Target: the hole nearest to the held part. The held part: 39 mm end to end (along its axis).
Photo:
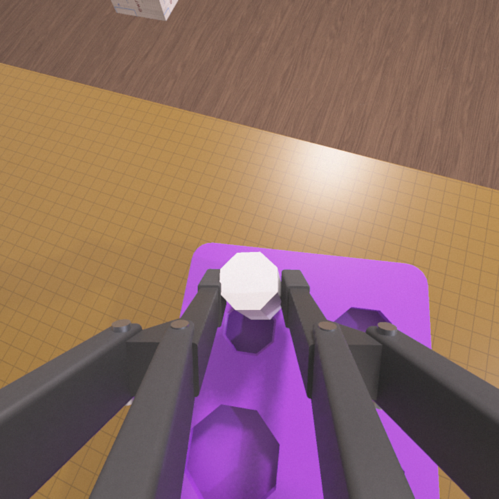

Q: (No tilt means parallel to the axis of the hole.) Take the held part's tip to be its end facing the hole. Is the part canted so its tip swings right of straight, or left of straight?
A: Right
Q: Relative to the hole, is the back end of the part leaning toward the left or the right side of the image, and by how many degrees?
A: Toward the left side, 5.2 degrees
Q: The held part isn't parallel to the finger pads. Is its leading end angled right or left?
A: right
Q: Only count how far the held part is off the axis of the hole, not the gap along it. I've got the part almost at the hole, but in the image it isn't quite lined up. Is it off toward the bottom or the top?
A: top
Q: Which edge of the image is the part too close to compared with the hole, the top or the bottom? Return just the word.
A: top
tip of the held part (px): (260, 297)
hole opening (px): (249, 327)
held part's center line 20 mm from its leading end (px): (255, 289)
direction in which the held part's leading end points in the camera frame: [0.16, 0.32, 0.93]
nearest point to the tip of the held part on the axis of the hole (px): (249, 327)
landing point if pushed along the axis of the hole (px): (260, 297)
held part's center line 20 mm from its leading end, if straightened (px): (259, 289)
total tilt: 5.3°
